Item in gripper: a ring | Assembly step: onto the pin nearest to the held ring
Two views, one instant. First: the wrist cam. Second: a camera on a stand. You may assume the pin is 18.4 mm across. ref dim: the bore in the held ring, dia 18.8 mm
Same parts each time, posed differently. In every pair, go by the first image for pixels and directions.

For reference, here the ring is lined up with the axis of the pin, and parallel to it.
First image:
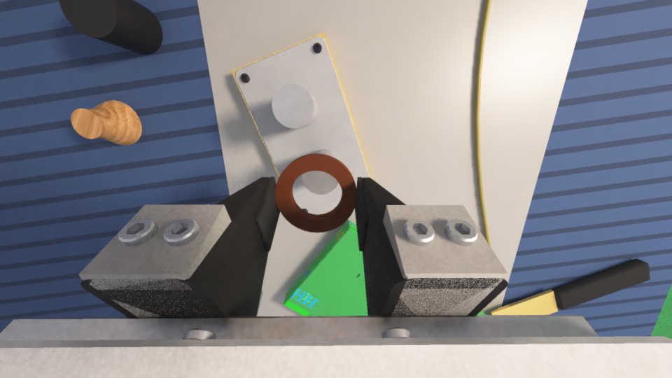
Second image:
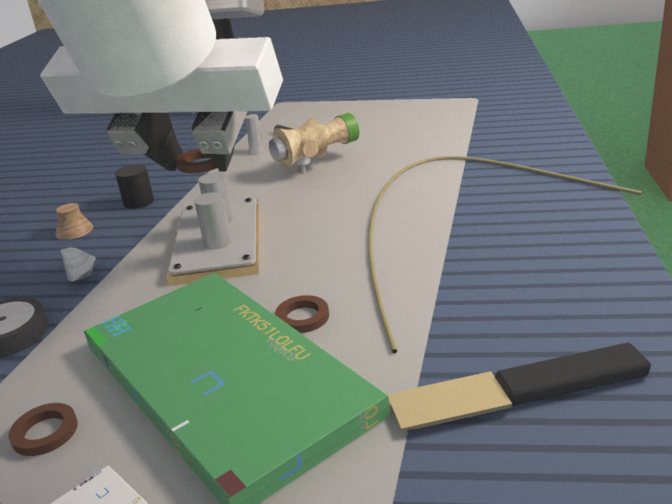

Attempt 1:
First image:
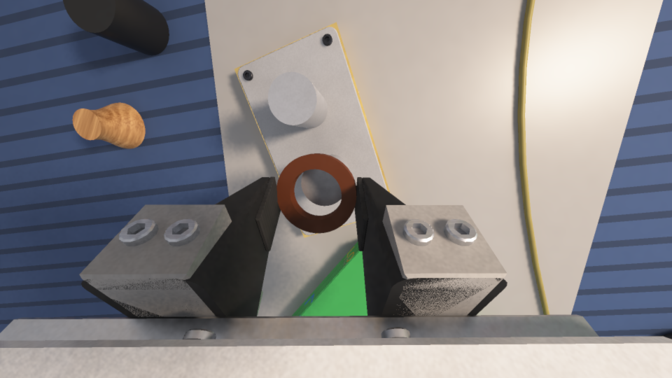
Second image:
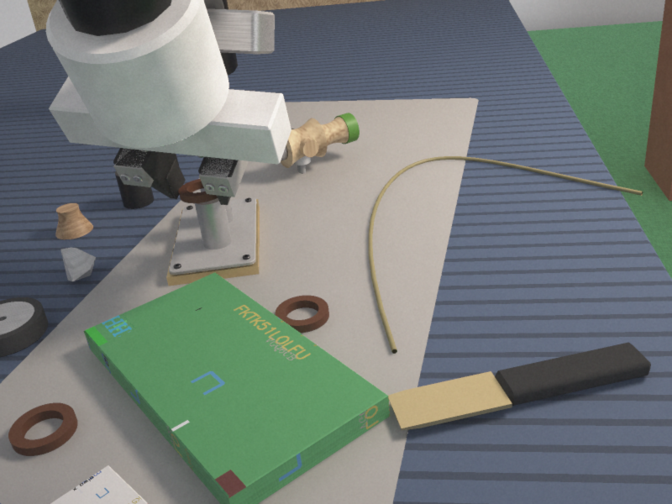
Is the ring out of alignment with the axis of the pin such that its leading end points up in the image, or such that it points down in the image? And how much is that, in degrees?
1° down
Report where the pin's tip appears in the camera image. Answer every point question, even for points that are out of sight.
[323, 183]

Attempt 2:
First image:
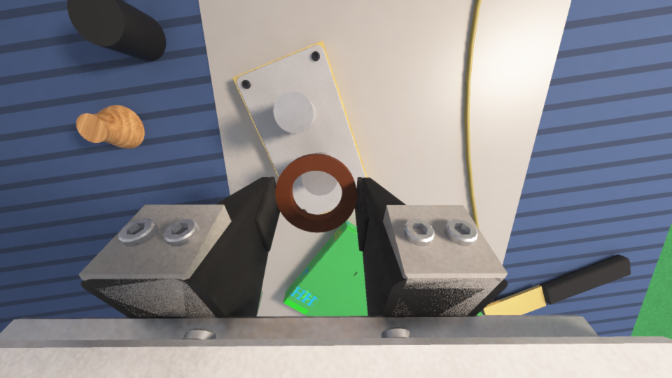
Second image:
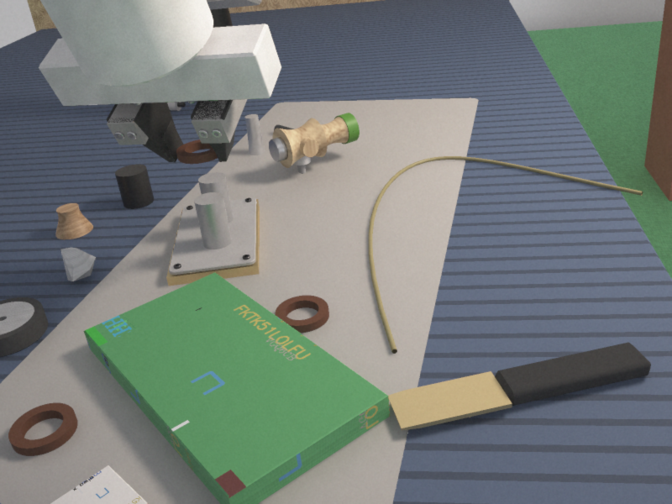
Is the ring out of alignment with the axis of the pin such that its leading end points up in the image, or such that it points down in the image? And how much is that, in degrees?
0°
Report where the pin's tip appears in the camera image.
[319, 178]
